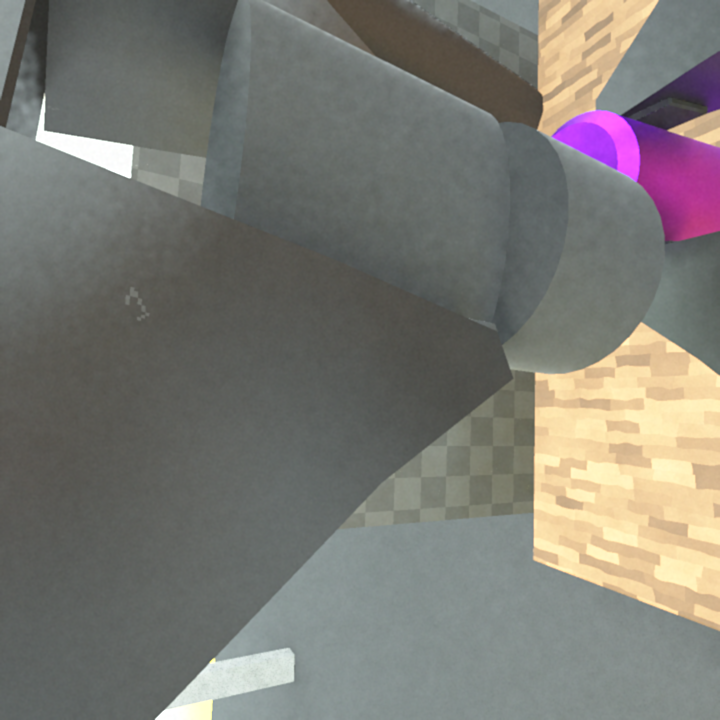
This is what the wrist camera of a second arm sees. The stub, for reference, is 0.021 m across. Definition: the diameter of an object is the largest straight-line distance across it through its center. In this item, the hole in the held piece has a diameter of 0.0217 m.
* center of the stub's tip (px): (568, 179)
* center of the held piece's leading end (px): (559, 273)
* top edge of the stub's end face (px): (583, 122)
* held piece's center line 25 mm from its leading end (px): (430, 234)
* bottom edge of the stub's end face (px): (555, 233)
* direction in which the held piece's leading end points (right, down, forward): [0.85, 0.10, 0.51]
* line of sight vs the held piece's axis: 40 degrees
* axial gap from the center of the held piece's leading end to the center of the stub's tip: 6.2 mm
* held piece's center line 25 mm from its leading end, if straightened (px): (423, 262)
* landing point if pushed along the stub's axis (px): (587, 275)
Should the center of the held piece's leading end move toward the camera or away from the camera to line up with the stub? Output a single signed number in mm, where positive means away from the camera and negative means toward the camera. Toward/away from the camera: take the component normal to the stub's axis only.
+8.1
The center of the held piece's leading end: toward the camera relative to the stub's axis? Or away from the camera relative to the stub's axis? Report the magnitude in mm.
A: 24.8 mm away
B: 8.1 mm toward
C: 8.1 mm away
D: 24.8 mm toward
B
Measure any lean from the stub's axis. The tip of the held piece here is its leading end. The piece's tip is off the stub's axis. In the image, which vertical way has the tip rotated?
Down
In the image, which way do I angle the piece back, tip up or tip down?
Tip up
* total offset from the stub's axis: 16.1 mm
